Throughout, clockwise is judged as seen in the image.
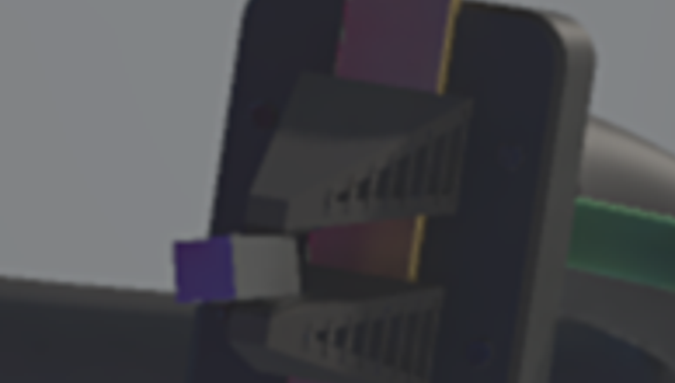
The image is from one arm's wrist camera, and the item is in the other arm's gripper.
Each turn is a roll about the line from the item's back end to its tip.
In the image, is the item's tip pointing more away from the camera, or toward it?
Toward
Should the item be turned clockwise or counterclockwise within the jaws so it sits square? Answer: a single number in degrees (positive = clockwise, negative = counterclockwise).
+15
